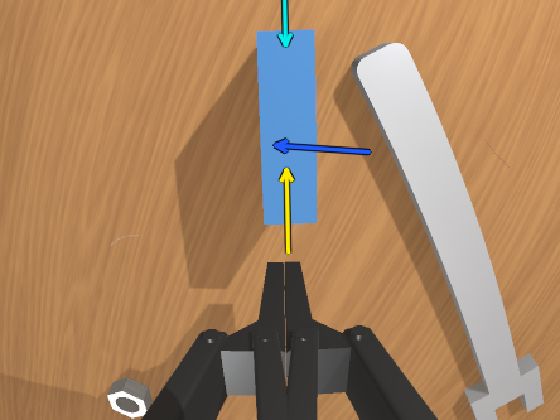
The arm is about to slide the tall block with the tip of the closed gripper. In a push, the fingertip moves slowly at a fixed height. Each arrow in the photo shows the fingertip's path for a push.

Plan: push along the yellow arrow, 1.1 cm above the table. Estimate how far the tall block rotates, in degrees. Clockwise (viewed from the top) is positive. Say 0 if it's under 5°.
0

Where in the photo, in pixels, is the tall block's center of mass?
(286, 115)

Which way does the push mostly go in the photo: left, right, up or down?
up

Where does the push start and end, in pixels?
From (288, 252) to (286, 170)
